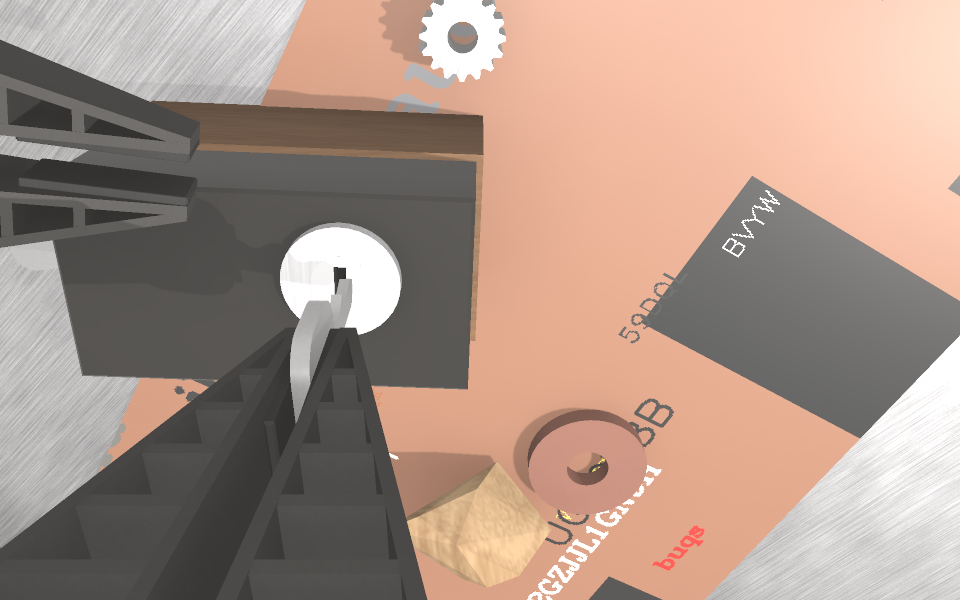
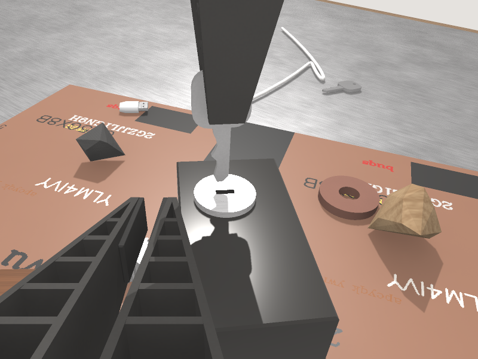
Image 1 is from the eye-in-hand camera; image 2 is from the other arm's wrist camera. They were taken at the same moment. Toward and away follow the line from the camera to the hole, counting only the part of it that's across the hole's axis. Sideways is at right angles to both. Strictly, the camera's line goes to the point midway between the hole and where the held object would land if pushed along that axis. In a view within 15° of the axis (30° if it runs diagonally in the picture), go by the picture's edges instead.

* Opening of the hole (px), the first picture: [340, 283]
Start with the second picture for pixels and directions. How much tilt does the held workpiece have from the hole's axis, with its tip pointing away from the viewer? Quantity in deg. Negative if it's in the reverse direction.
0
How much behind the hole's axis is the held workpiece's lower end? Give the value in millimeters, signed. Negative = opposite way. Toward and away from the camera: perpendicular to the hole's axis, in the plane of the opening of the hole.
2.1
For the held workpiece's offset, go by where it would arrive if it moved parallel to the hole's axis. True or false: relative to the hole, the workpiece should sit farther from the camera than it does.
False
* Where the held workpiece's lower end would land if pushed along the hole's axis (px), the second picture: [219, 188]
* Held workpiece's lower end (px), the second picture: [219, 180]
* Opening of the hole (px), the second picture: [225, 191]
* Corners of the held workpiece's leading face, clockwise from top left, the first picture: [342, 278], [351, 278], [352, 288], [342, 288]
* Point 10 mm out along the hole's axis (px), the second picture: [226, 174]
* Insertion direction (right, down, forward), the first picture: [0.00, -0.45, 0.89]
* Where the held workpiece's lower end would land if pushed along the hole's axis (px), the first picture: [350, 274]
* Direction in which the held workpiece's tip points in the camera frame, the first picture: [-0.01, -0.44, 0.90]
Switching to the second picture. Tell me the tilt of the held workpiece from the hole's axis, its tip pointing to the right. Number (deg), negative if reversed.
0
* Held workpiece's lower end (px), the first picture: [347, 283]
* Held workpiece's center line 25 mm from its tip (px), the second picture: [220, 131]
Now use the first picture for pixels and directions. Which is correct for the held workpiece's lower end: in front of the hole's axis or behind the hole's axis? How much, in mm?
In front, 3.2 mm
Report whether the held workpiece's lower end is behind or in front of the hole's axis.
In front
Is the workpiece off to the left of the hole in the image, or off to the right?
It's off to the right.
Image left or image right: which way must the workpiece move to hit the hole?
Image left
